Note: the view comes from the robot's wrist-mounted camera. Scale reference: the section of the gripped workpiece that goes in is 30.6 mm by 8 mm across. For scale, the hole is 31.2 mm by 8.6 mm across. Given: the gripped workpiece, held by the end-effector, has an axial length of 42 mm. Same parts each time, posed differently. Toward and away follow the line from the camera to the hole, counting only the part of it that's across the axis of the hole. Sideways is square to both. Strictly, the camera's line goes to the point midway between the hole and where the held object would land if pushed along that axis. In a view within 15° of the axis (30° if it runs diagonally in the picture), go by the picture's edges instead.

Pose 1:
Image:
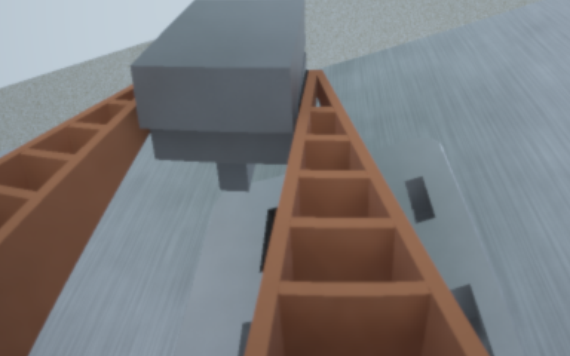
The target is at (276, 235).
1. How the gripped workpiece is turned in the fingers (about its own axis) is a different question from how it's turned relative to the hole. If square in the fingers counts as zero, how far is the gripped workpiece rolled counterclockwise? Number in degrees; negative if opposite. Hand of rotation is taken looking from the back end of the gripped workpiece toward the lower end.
2

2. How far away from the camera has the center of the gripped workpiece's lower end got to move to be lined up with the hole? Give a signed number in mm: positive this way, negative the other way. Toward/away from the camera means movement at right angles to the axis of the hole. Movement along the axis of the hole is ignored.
-3.5
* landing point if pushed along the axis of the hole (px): (274, 229)

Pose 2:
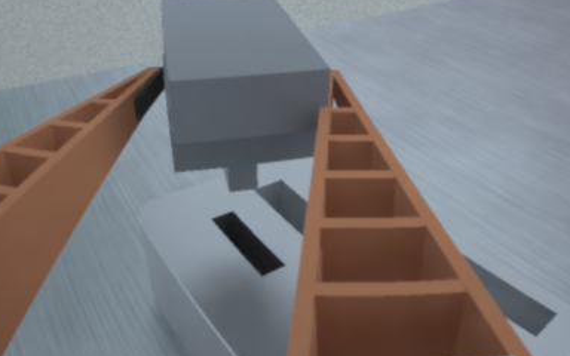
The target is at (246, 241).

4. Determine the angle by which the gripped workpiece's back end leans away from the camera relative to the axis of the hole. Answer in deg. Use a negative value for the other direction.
0

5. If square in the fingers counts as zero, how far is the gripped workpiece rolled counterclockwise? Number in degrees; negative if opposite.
21

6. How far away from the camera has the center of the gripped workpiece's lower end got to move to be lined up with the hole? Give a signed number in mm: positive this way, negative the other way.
-5.1
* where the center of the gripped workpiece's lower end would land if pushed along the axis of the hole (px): (237, 231)

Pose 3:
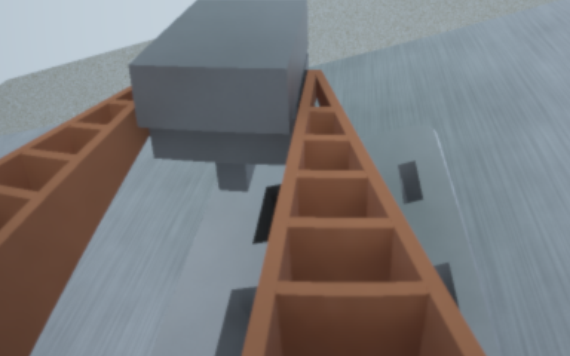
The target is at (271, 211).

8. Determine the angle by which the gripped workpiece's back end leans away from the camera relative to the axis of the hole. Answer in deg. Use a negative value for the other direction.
-6

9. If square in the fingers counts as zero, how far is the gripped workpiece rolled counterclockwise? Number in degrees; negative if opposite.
0

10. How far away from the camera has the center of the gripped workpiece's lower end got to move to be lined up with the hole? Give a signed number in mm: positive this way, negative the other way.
6.3
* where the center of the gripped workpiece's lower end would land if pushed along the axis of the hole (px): (270, 223)

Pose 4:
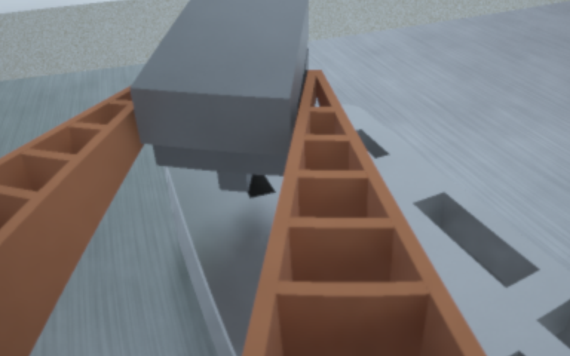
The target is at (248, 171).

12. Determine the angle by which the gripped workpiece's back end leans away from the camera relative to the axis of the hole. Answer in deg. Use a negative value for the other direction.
-9

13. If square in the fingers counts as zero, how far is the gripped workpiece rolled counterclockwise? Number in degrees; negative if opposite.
0

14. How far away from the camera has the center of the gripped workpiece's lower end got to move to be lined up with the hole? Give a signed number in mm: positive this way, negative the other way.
14.5
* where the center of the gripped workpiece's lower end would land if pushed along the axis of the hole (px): (246, 195)

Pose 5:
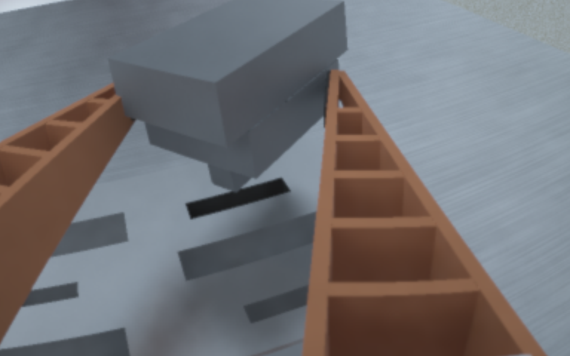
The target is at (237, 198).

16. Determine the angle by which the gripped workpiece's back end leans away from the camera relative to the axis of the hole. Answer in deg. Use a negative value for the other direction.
0

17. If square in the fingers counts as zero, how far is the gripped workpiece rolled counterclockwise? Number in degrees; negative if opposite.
-26

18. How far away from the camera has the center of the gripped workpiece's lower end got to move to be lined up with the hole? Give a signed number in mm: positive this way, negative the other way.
-1.9
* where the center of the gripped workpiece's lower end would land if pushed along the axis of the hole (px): (260, 190)

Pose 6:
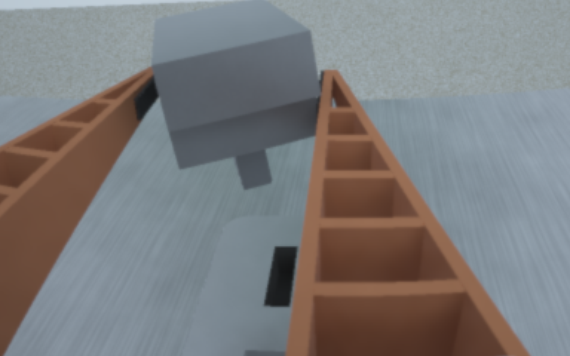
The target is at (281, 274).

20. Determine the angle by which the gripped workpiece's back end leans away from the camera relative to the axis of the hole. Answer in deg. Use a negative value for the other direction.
4

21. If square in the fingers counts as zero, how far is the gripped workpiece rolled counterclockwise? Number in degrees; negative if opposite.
20

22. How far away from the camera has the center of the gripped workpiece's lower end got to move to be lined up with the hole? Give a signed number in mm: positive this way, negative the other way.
4.4
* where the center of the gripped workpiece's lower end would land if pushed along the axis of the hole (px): (268, 285)

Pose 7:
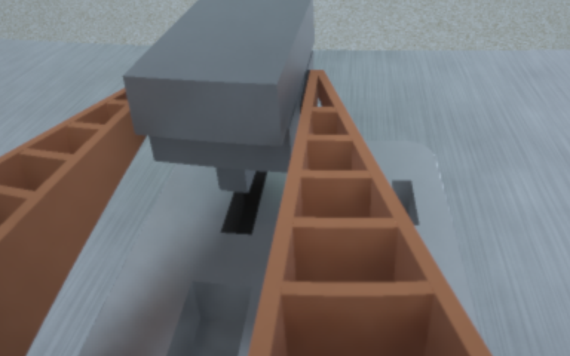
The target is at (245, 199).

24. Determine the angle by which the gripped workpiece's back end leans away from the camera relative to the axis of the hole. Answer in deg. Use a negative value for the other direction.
-4

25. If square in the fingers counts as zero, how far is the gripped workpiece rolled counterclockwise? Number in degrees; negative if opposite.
-4

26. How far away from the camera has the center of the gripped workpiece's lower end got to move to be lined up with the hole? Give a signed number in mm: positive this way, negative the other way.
-9.3
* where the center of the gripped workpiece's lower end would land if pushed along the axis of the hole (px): (248, 181)

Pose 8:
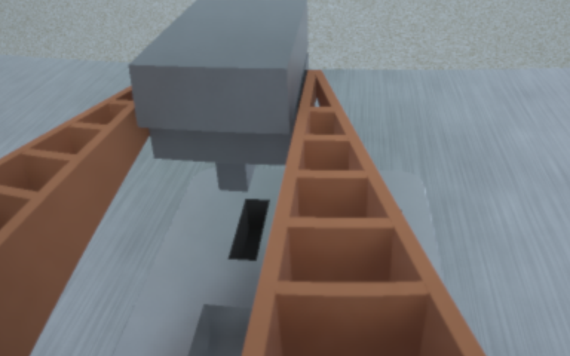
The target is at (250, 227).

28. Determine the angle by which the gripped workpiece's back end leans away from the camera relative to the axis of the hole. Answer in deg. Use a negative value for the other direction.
0

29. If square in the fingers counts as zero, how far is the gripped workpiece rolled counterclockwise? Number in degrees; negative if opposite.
0

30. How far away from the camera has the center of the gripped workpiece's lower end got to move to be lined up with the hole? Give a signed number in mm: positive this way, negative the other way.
0.0
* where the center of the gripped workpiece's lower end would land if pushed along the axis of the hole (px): (250, 227)
